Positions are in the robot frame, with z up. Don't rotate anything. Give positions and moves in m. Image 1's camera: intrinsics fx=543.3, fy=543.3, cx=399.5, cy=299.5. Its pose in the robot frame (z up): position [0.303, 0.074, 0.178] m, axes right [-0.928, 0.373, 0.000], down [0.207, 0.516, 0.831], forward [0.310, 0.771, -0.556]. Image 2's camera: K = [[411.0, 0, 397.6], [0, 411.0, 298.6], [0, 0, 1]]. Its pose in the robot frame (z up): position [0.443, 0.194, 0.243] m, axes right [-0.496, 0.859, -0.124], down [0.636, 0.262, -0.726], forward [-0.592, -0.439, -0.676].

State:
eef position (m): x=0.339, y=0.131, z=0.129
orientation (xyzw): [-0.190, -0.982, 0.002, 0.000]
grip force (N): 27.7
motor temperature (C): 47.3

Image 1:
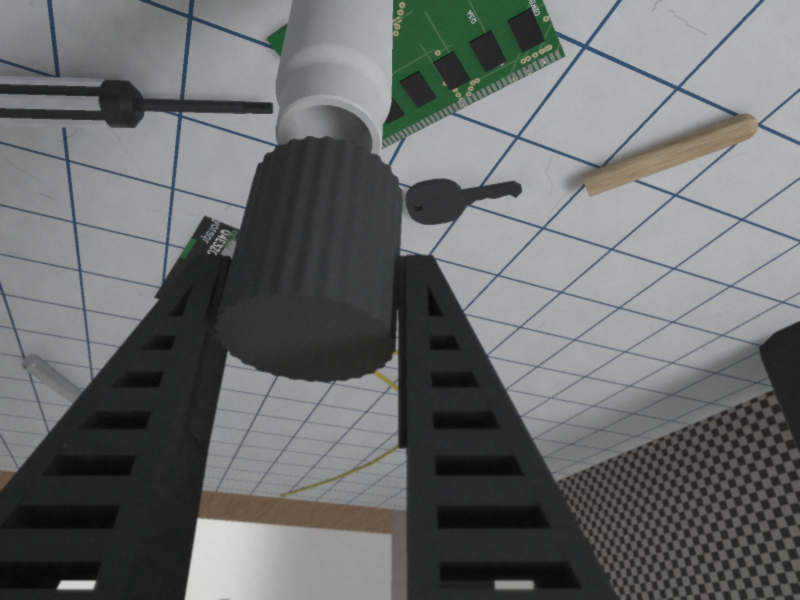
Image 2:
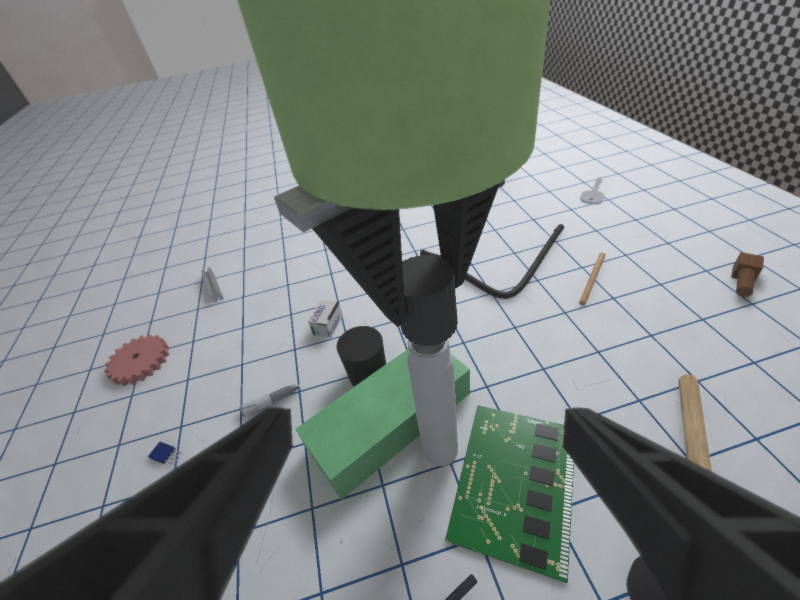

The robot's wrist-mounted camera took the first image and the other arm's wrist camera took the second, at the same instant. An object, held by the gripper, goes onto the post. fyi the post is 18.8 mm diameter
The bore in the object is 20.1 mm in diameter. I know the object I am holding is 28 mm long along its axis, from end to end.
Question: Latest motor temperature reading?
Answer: 47.3 C

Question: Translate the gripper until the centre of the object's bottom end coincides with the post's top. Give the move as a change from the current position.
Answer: x=0.000, y=-0.001, z=-0.012
